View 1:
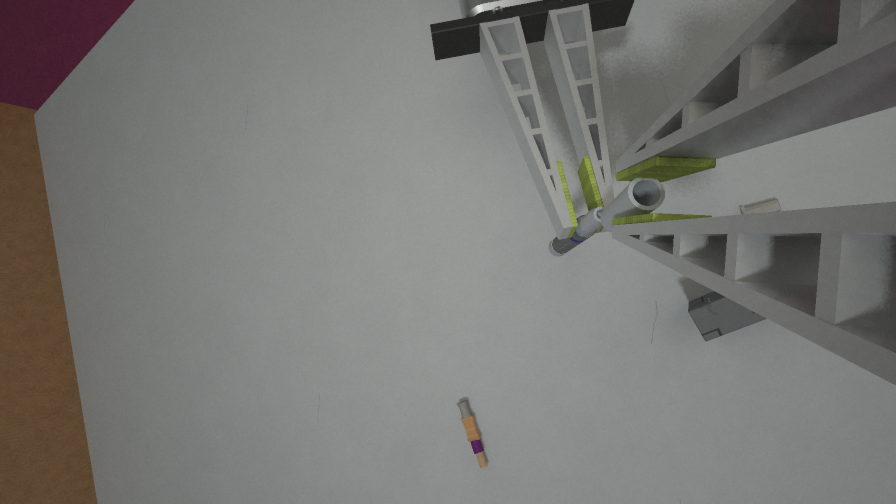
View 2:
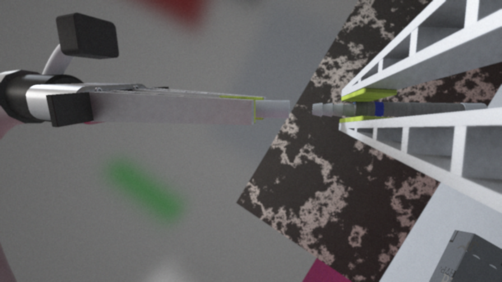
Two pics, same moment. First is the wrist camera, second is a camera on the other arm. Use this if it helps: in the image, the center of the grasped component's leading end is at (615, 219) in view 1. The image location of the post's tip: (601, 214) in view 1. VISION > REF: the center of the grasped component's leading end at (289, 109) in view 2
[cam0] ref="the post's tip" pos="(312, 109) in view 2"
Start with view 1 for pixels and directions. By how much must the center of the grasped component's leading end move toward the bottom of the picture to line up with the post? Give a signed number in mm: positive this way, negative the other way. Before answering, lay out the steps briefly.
Leading end at (615, 219), post at (601, 214)
Gap along the axis ≈ 13.6 mm
Pushed straight on, it lands at (603, 226)
Its miss has a component of 12.6 px toward the bottom of the picture
Scale that way ≈ 2.54 px/mm
Offset = 12.6 / 2.54 = 5.0 mm
So: -5.0
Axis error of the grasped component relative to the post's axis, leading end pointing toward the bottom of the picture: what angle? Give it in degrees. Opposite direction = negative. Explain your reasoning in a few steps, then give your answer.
Leading end at (615, 219)
20 mm back along its center line: (636, 201)
If it were straight, that would be at (636, 205)
The difference has a component of 4.0 px toward the top of the picture
At about 3.13 px/mm, that's 4.0 / 3.13 = 1.3 mm
Its back end leans asin(1.3 / 20) = 4° that way, so its leading end points toward the bottom of the picture
So: 4
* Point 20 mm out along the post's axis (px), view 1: (618, 201)
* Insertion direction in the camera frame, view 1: [0.04, 0.14, 0.99]
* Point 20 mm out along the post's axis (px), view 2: (278, 108)
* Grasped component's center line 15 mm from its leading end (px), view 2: (265, 109)
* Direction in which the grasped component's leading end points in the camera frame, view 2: [0.99, 0.04, -0.15]
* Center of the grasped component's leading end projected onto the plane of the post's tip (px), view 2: (312, 110)
